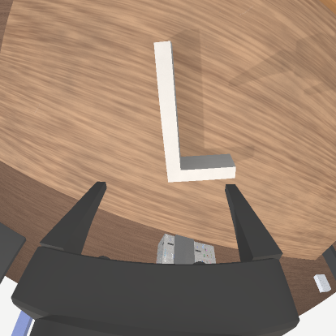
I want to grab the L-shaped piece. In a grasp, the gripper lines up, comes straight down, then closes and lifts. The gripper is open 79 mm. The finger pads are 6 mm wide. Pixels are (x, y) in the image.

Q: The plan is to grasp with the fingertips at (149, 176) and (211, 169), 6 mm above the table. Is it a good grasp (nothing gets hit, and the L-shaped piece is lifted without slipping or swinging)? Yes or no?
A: No
